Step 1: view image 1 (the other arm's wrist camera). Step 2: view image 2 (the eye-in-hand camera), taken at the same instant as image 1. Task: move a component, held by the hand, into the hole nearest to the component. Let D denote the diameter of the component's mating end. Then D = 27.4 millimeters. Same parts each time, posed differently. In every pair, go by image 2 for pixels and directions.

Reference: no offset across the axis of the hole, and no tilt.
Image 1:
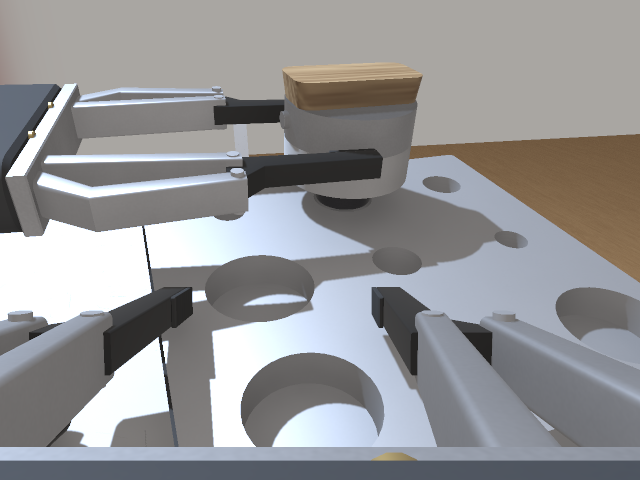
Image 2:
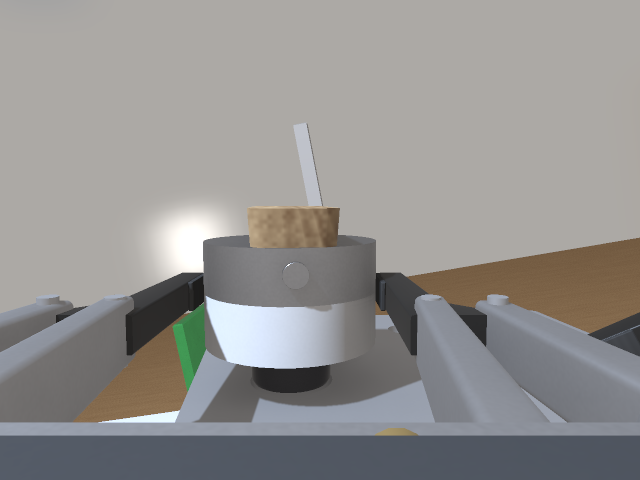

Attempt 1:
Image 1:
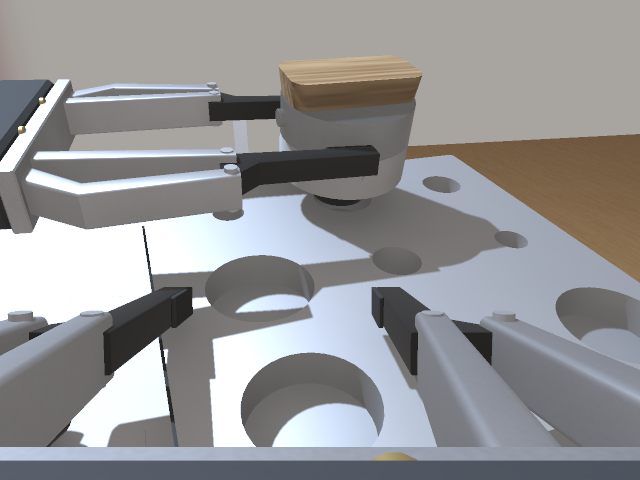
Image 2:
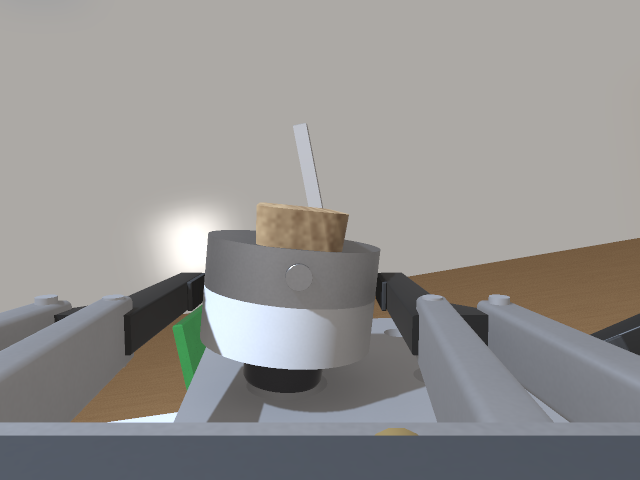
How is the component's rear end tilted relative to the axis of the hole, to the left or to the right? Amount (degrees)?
Right, 6°
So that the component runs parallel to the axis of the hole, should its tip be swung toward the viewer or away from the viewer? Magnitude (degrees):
Toward, 1°
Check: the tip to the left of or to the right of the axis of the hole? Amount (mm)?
Left, 2 mm
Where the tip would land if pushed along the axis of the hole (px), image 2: (282, 385)

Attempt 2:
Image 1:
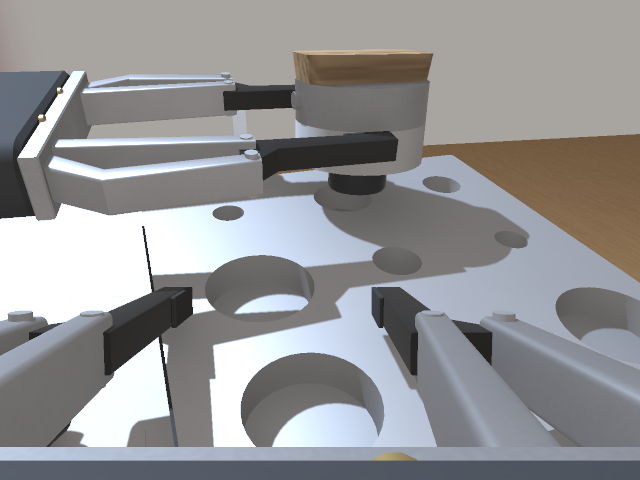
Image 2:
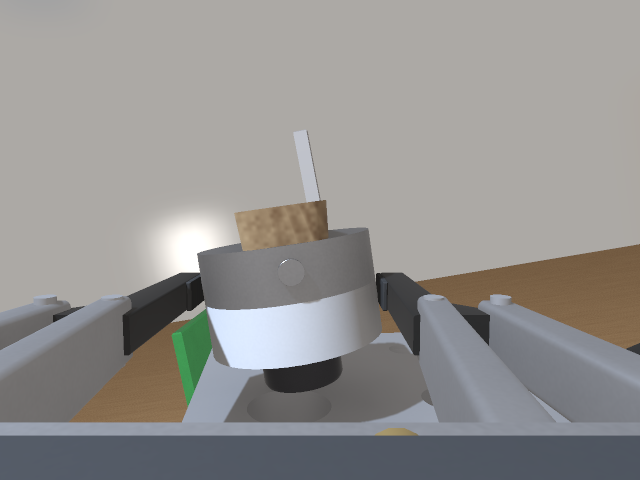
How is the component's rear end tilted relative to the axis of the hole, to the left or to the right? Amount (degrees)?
Left, 8°
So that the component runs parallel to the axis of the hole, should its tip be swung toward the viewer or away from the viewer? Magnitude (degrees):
Away, 1°
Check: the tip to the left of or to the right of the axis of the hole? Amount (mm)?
Right, 5 mm
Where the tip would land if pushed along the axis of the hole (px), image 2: (304, 400)

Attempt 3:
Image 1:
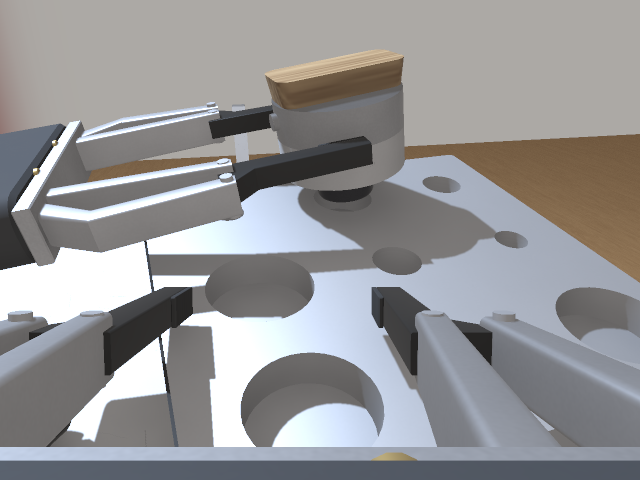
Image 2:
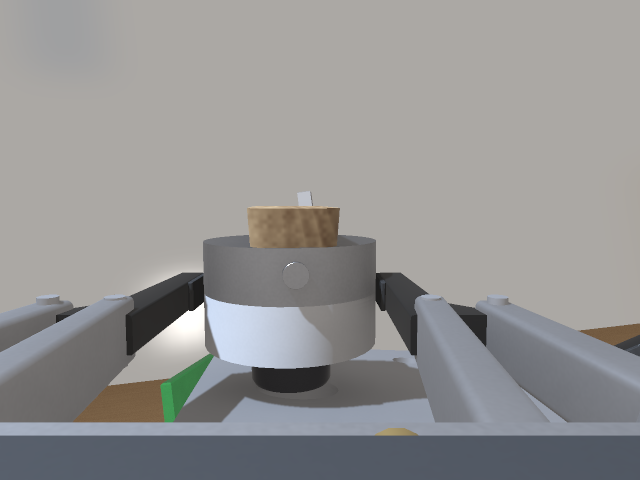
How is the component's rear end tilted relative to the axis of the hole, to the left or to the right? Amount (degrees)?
Left, 4°
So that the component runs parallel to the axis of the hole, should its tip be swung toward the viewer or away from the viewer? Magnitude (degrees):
Toward, 9°
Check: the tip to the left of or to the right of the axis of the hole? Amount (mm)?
Left, 2 mm
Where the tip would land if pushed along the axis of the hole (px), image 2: (291, 385)

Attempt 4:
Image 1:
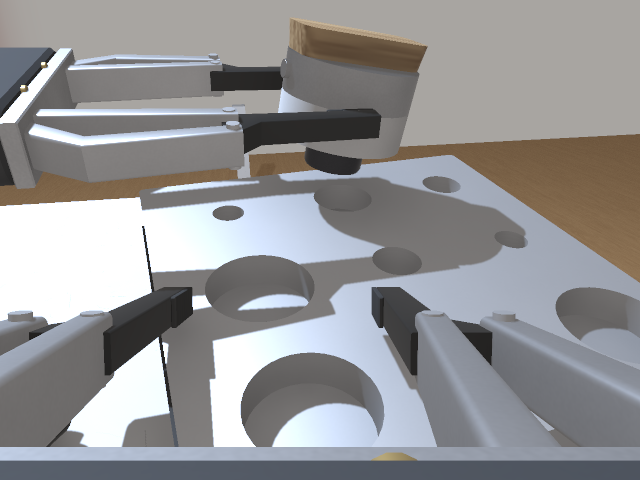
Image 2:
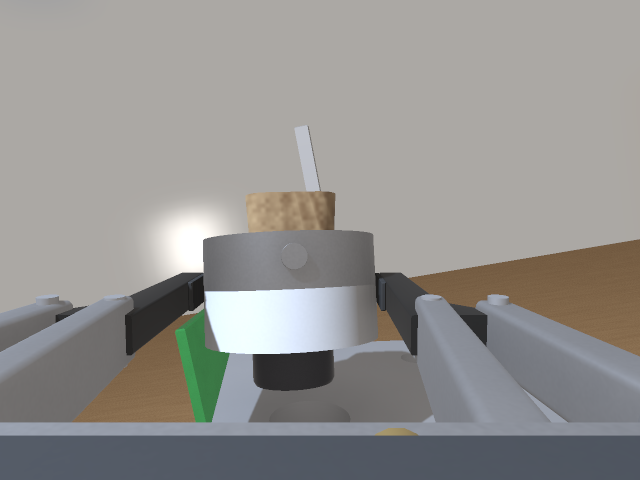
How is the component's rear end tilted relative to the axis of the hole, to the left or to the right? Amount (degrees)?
Left, 2°
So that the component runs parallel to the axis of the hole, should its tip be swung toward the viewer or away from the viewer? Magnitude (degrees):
Away, 9°
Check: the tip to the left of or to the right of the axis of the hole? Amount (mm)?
Left, 5 mm
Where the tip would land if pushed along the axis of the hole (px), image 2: (294, 425)

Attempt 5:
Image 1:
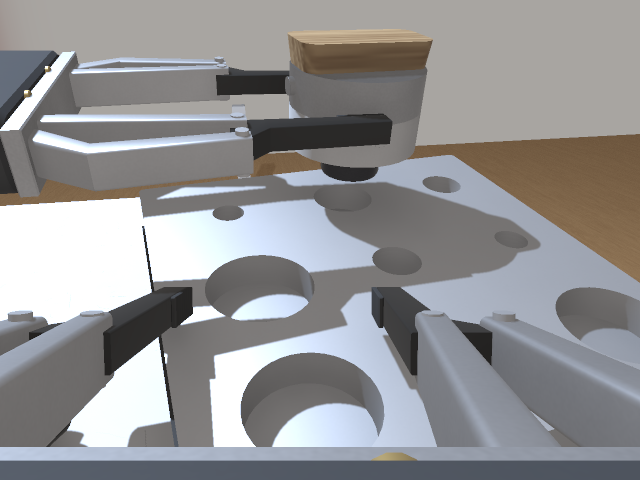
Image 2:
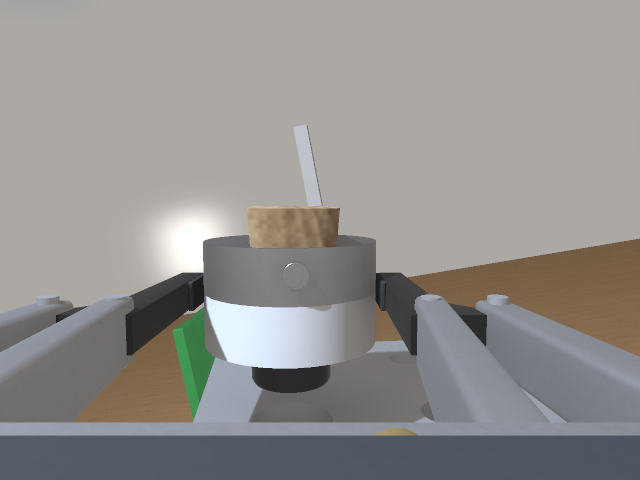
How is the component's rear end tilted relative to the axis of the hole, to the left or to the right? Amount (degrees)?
0°
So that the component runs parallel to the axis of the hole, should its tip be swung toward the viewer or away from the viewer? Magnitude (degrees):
0°
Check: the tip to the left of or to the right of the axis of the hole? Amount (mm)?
0 mm
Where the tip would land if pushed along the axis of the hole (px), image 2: (291, 417)
